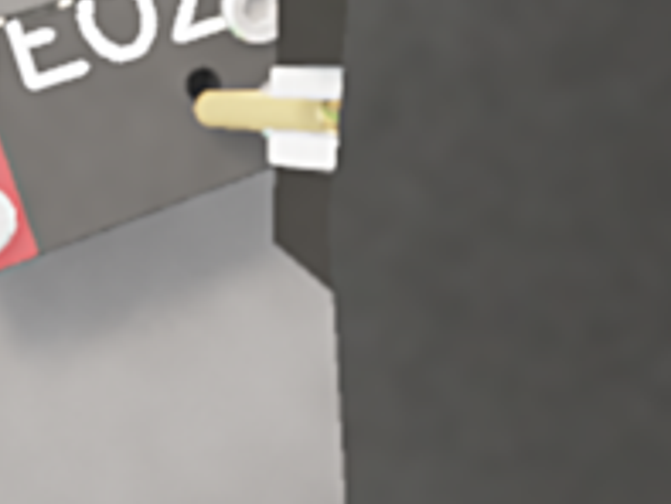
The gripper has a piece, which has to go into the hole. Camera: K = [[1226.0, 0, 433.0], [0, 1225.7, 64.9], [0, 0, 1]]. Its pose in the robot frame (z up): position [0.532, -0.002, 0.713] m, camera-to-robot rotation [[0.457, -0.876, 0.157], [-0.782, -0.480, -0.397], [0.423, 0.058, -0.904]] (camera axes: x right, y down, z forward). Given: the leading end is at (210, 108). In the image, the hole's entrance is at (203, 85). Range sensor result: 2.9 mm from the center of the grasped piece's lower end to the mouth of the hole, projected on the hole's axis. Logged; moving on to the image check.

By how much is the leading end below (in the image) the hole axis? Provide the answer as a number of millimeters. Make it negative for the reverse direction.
1.9

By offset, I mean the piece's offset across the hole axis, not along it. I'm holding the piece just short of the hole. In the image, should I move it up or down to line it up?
up

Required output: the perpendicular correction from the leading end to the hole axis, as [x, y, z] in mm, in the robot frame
[1.8, 0.9, 0.0]

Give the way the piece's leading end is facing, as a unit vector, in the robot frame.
[-0.15, 0.14, -0.98]

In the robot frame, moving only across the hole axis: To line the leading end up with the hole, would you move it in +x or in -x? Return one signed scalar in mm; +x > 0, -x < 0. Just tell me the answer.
1.8

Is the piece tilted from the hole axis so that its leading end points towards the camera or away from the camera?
towards

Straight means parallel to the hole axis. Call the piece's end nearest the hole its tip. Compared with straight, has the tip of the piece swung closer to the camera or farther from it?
closer

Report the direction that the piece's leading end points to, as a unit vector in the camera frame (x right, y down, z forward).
[-0.59, 0.01, 0.81]

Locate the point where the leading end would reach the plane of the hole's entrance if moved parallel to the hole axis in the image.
(202, 105)
